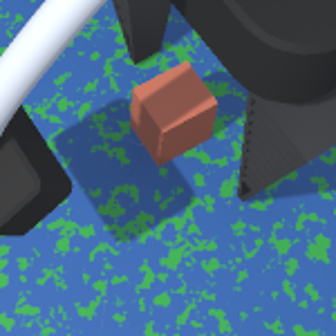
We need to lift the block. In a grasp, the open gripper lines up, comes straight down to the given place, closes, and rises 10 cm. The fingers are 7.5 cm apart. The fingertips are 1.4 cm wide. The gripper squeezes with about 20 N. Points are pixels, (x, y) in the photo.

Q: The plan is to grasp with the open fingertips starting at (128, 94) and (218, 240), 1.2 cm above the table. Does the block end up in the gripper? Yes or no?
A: Yes
